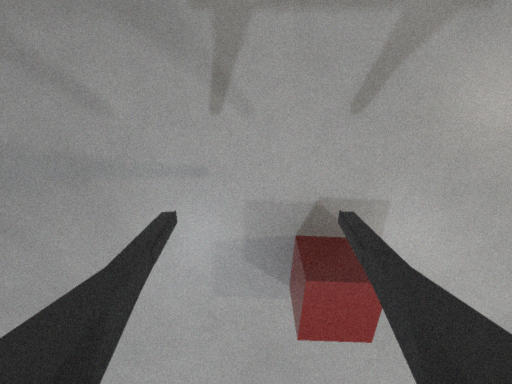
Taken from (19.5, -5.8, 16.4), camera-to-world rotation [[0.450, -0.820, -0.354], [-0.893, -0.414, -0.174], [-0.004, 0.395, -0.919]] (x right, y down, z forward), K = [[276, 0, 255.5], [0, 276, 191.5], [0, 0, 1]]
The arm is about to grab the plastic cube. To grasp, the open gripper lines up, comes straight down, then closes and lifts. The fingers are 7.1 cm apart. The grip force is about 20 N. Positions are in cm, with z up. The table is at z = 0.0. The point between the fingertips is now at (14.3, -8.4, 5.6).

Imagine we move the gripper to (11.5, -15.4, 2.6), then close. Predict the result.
It's held firmly, and lifts cleanly.

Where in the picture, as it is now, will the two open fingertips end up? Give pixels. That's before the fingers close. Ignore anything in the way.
(279, 273) and (393, 273)

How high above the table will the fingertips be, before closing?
2.6 cm

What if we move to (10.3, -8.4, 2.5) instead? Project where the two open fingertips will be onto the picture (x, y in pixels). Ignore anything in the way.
(167, 244) and (286, 244)

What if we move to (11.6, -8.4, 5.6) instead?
(156, 262) and (305, 262)

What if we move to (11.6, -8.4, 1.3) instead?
(180, 217) and (294, 217)

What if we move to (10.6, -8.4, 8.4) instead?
(125, 324) and (304, 324)

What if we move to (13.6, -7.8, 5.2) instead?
(161, 218) and (315, 218)

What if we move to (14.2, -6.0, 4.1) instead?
(136, 182) and (285, 182)

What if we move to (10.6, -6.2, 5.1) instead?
(111, 253) and (255, 253)

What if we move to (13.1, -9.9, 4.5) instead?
(202, 235) and (342, 234)
